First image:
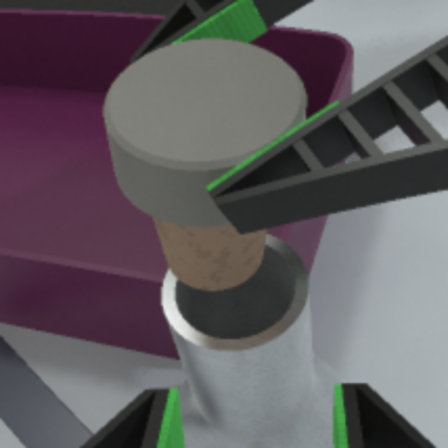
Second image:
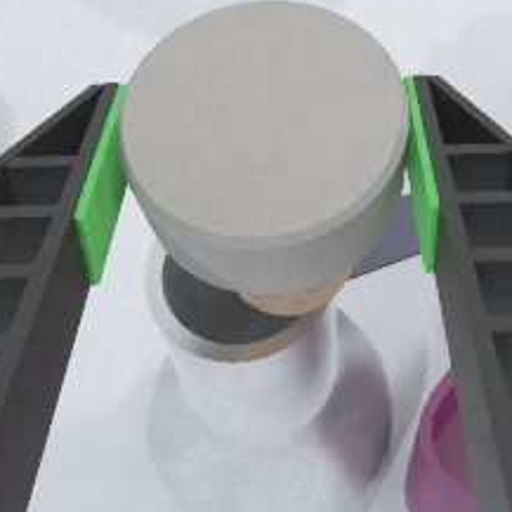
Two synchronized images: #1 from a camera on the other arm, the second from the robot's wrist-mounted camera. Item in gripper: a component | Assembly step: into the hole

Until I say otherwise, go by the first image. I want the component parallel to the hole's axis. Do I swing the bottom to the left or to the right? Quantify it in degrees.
5 degrees right

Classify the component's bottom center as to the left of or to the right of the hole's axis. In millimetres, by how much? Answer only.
3 mm left

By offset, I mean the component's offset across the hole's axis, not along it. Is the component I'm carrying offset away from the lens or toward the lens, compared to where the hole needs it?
It's offset away from the lens.

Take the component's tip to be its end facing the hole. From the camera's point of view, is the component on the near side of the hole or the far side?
The far side.

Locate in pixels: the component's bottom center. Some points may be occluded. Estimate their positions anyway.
(214, 250)

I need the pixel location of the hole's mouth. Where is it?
(234, 287)

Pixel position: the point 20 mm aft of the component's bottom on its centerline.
(210, 187)

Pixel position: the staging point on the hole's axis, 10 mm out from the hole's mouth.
(229, 258)

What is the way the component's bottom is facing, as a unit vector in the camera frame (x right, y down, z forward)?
[-0.08, 0.47, 0.88]

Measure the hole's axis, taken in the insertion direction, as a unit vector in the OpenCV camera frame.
[0.00, 0.46, 0.89]

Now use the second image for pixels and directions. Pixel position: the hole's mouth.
(241, 268)

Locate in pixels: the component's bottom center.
(289, 252)

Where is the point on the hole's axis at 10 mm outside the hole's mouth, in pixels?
(235, 239)

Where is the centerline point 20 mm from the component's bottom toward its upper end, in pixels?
(279, 197)

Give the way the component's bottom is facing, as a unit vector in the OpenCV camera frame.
[0.02, 0.56, 0.83]

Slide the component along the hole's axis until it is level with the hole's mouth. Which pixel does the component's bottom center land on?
(290, 262)

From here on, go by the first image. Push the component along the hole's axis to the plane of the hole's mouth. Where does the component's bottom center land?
(216, 261)
